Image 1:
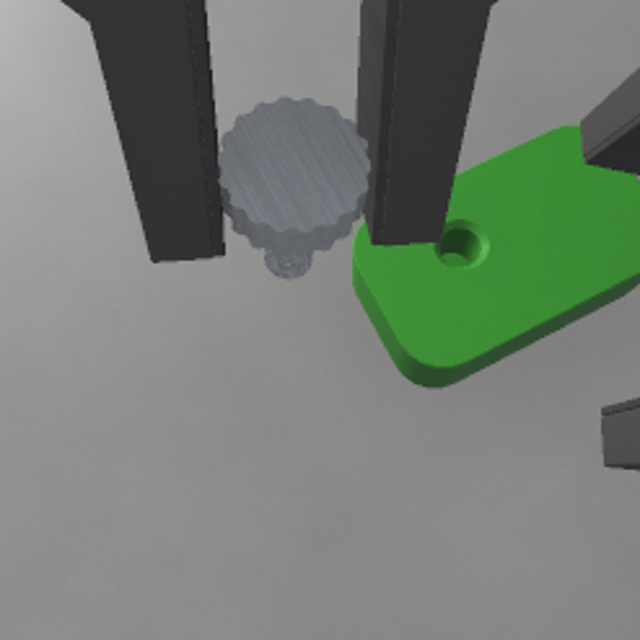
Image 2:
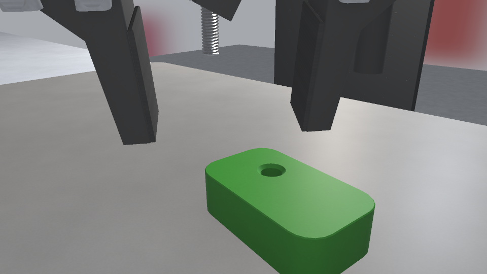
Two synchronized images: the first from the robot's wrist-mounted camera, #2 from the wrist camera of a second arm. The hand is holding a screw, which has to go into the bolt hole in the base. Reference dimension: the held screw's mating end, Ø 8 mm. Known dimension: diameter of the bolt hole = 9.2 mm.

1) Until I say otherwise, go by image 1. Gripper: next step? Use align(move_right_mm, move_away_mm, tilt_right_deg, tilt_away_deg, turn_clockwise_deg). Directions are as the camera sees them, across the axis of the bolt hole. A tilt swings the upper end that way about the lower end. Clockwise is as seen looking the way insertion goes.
align(31.1, 25.3, -5, -1, 0)
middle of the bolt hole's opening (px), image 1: (461, 244)
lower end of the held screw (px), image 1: (288, 257)
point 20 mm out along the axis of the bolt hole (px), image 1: (475, 205)
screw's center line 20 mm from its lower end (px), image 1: (292, 201)
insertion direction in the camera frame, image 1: [0.02, 0.38, 0.93]
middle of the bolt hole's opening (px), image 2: (271, 169)
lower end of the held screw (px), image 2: (210, 54)
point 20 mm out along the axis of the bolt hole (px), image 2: (272, 125)
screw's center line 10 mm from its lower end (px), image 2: (210, 31)
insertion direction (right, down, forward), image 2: [0.01, 0.93, 0.37]
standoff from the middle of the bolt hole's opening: 44.0 mm
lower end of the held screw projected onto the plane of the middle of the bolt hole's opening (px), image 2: (215, 142)
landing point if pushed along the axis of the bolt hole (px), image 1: (302, 334)
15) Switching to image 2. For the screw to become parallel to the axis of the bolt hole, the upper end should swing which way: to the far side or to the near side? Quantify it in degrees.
5 degrees to the far side
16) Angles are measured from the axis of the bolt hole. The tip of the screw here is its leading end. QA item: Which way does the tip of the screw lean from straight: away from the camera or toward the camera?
The tip leans 5° away from the camera.
